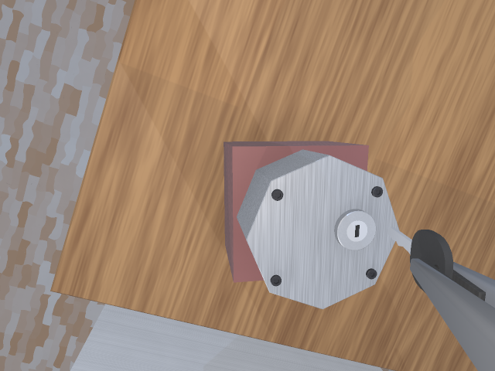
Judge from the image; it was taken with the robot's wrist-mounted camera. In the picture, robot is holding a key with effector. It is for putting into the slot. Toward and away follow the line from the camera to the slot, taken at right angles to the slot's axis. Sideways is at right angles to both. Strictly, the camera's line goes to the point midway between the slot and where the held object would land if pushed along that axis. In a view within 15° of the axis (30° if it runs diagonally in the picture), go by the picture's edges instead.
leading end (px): [389, 231]
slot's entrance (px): [357, 231]
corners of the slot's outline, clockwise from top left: [355, 225], [359, 224], [358, 236], [354, 237]
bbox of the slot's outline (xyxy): [354, 224, 359, 237]
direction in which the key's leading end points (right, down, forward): [0.00, -0.18, 0.98]
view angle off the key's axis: 30°
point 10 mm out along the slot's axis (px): [366, 236]
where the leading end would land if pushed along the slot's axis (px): [366, 219]
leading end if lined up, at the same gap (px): [379, 245]
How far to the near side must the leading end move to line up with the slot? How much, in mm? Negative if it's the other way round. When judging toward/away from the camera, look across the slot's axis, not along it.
+0.6
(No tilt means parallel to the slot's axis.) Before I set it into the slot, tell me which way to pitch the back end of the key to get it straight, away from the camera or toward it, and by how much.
Away from the camera by 7°
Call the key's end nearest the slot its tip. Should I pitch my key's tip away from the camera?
No.
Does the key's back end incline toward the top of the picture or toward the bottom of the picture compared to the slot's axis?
down
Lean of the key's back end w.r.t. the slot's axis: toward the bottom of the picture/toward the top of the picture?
down
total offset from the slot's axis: 8.4 mm
